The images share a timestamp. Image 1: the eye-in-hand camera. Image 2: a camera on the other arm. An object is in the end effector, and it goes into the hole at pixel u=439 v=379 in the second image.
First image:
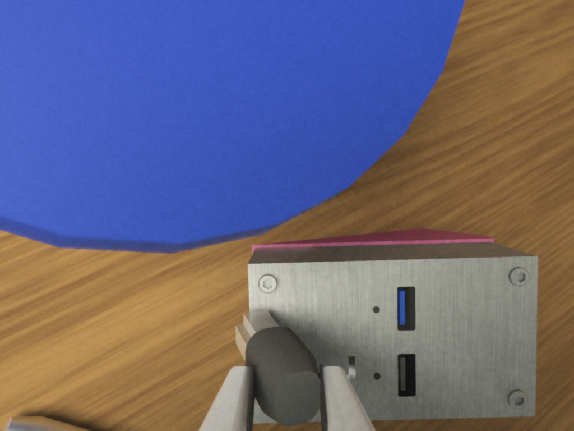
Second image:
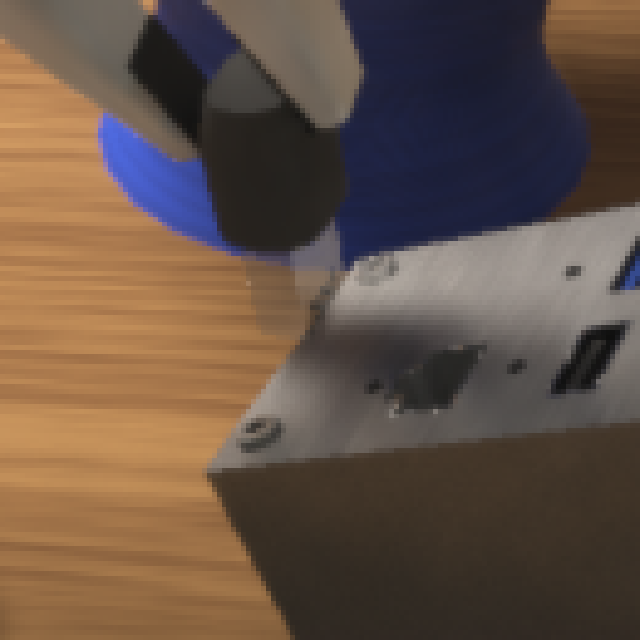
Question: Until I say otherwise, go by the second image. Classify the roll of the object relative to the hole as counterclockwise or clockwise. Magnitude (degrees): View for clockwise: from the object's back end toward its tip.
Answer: clockwise, 2°
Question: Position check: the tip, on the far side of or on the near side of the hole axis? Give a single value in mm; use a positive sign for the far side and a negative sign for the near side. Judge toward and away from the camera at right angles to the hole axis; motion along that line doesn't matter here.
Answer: 26.6
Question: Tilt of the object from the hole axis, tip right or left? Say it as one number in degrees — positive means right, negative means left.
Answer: -11
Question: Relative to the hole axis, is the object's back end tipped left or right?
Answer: right
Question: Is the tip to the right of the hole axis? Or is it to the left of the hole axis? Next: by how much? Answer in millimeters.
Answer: left, 11.2 mm
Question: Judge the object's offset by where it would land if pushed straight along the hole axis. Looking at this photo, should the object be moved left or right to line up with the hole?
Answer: It should be moved right.
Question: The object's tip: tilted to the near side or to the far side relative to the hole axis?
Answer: far side
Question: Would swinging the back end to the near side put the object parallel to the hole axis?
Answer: no
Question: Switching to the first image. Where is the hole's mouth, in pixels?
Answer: (343, 376)
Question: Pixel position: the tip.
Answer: (254, 331)
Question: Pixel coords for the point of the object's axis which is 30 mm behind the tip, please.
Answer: (292, 390)
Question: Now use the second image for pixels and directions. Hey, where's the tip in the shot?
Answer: (302, 308)
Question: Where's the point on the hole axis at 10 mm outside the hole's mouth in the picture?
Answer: (407, 303)
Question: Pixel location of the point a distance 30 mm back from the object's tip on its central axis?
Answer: (261, 102)
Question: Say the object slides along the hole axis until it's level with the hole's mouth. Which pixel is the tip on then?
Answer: (314, 333)
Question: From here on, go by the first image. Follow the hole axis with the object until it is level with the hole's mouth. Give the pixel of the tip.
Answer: (255, 326)
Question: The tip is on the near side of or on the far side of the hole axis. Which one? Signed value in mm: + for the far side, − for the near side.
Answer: -16.4
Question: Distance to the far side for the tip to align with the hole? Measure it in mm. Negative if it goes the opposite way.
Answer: 16.4
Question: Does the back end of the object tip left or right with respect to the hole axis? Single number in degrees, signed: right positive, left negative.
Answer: 19
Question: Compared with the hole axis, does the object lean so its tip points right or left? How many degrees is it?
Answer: left, 19°
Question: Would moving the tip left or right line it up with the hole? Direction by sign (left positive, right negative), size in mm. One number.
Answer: -23.8
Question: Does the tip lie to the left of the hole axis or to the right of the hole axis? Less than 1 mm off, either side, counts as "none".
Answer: left
